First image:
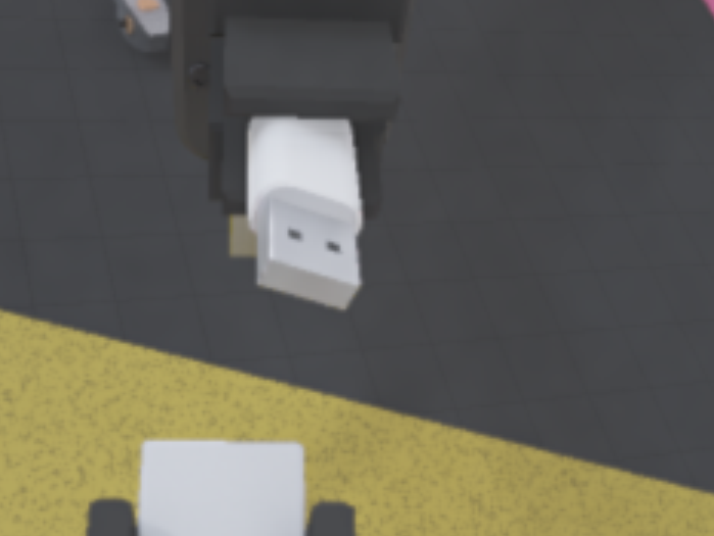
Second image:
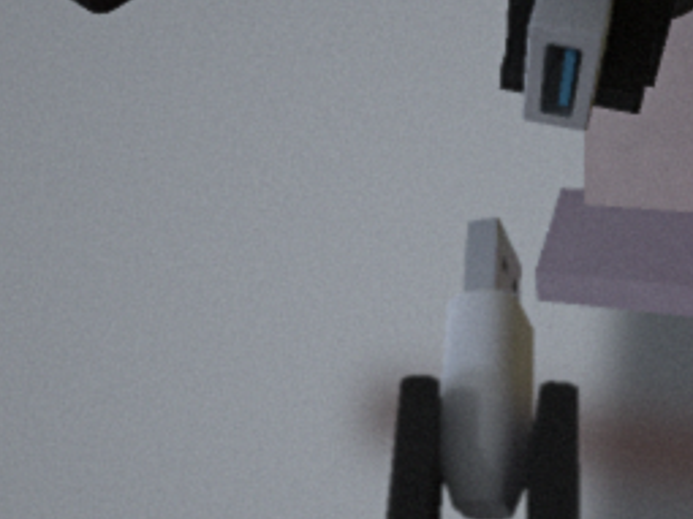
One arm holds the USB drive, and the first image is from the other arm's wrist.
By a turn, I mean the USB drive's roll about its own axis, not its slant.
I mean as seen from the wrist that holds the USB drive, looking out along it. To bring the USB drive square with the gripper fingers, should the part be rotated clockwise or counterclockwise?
Clockwise

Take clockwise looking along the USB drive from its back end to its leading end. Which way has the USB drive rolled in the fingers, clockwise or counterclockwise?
Counterclockwise

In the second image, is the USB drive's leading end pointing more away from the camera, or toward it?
Away
